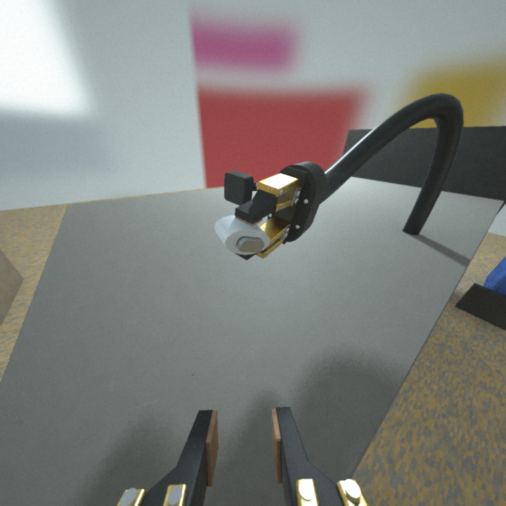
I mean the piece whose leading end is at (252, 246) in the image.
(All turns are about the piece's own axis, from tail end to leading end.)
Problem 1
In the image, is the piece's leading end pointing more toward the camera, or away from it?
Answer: Toward

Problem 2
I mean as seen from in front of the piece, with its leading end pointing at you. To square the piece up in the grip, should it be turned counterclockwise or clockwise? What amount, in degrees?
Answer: Counterclockwise, 16°

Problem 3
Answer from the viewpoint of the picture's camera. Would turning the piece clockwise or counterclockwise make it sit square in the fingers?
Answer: Counterclockwise
